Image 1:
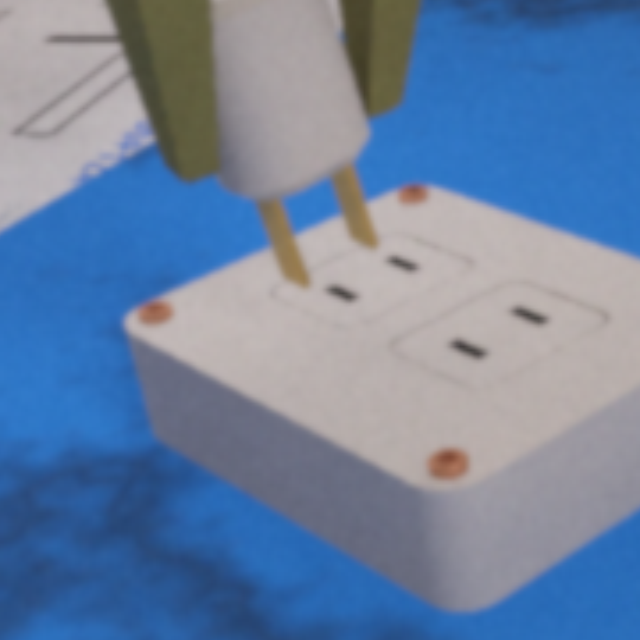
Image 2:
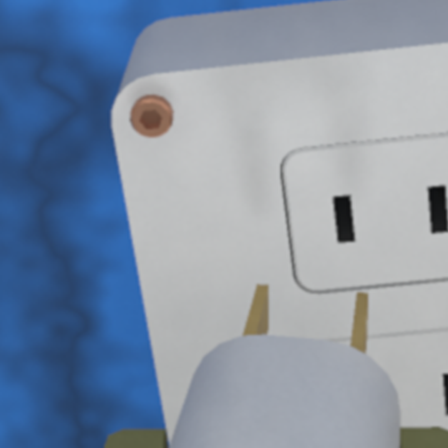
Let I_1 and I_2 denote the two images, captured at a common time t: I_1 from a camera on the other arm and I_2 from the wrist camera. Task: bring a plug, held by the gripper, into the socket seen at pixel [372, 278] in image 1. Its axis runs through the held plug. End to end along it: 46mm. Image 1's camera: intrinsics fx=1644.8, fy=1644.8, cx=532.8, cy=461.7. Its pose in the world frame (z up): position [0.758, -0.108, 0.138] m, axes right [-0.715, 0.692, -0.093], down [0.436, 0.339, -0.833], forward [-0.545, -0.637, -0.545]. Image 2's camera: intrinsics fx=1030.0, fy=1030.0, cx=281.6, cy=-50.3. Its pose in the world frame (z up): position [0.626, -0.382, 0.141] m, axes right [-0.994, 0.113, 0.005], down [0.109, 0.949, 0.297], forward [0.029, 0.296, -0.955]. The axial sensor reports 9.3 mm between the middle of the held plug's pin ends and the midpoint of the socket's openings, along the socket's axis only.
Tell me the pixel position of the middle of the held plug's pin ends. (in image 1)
(332, 263)
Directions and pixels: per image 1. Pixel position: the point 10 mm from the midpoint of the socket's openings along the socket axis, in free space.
(363, 221)
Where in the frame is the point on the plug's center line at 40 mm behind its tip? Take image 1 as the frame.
(246, 16)
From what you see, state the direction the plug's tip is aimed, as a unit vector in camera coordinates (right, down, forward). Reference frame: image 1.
[0.23, 0.78, 0.58]
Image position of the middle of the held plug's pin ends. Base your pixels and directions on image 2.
(312, 308)
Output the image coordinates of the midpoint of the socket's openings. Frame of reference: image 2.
(391, 214)
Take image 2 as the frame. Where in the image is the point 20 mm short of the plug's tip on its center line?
(292, 416)
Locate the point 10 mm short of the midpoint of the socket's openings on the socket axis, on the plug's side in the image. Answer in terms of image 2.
(399, 257)
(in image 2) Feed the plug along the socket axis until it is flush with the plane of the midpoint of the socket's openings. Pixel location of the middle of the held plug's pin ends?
(310, 265)
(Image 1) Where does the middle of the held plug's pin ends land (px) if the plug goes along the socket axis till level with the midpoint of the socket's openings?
(341, 317)
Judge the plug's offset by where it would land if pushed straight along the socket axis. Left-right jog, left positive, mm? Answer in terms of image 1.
-6 mm
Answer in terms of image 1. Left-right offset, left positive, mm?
6 mm
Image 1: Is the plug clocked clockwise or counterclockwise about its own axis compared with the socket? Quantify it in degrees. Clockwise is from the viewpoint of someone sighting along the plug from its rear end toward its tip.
Clockwise, 6 deg
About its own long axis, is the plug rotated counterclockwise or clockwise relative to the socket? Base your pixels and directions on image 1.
Clockwise
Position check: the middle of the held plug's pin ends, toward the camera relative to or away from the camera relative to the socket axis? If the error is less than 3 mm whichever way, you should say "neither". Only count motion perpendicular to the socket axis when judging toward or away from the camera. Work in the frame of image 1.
Toward
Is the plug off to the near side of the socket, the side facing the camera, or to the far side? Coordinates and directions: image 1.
near
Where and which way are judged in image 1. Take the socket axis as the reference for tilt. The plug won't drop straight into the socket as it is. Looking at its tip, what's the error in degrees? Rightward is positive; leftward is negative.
+8°
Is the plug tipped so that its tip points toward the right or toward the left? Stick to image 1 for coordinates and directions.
Its tip points toward the right.
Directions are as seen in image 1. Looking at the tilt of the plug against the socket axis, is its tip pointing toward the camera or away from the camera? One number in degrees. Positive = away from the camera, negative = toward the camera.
2
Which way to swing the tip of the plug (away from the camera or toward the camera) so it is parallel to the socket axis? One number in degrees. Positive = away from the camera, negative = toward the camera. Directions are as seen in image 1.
-2
